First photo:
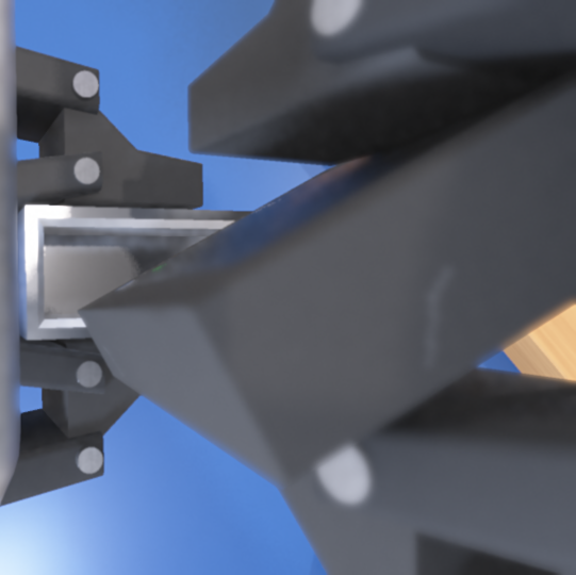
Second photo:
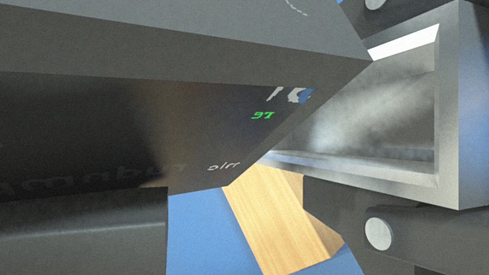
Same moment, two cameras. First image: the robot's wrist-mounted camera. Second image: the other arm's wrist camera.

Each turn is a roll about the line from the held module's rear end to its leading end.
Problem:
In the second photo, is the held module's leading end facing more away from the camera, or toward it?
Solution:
away
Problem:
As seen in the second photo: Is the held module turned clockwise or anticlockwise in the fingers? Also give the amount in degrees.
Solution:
anticlockwise, 28°
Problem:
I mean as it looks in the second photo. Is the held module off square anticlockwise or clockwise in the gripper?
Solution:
anticlockwise
